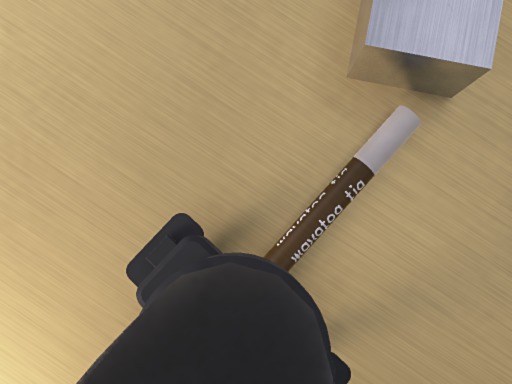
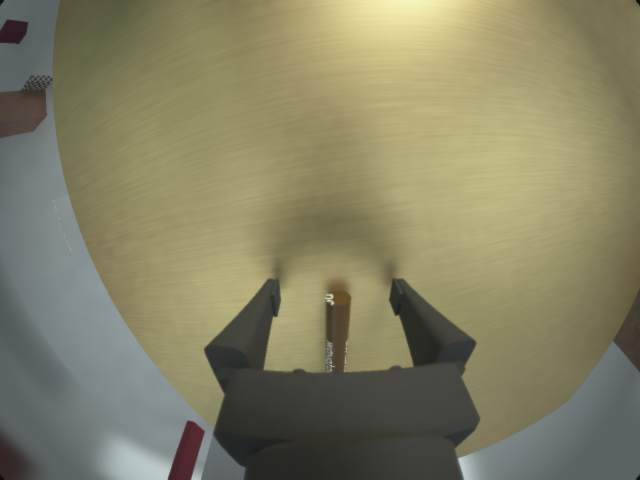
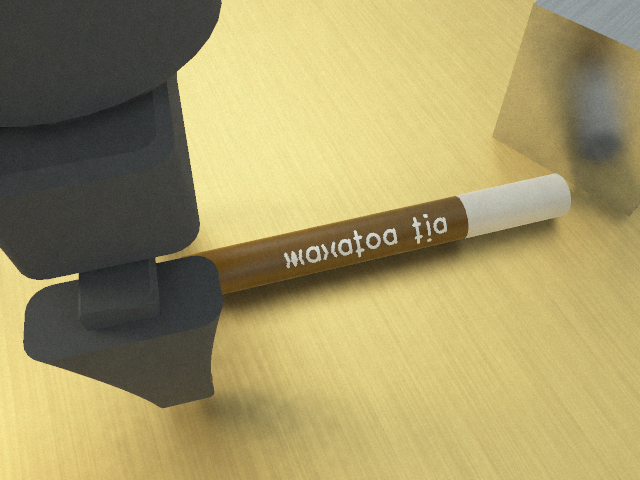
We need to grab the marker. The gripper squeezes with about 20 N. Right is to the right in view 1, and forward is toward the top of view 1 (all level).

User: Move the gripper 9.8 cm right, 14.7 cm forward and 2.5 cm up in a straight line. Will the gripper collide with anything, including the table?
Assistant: Yes.
